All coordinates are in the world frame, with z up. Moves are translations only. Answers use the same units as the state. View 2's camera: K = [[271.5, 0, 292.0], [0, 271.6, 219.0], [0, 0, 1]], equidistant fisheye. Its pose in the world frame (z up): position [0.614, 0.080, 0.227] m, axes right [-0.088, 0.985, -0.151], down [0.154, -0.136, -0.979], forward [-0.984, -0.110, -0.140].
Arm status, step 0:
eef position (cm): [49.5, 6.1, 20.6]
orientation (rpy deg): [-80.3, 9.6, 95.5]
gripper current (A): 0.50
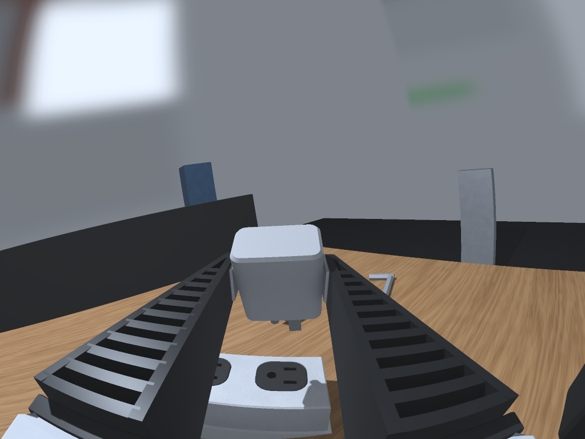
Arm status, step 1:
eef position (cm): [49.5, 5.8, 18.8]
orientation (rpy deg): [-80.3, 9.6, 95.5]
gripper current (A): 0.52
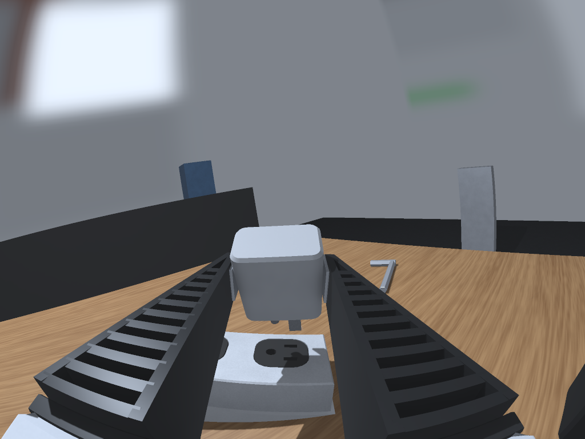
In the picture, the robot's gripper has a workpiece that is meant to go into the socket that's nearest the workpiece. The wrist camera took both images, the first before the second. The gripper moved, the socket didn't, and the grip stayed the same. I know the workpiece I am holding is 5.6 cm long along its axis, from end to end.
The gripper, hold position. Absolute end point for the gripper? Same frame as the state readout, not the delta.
[49.5, 5.8, 18.8]
